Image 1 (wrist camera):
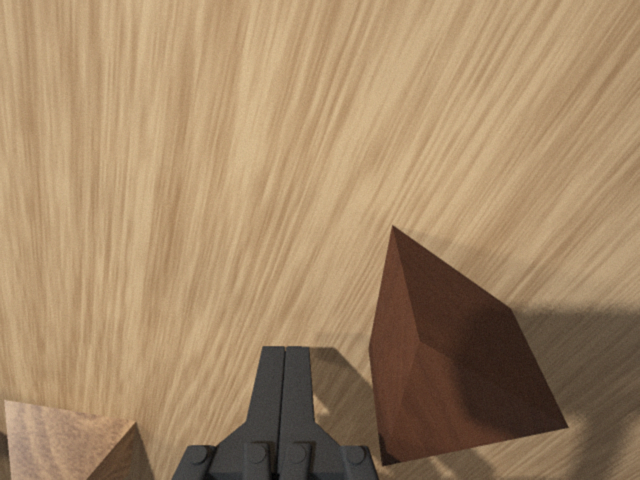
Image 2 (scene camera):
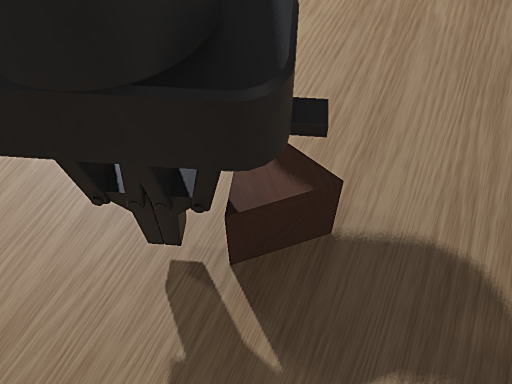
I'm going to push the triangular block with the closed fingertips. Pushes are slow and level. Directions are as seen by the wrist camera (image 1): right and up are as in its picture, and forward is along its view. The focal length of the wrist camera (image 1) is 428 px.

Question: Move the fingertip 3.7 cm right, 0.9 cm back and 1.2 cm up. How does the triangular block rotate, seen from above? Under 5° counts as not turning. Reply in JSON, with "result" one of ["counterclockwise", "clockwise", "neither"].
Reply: {"result": "neither"}
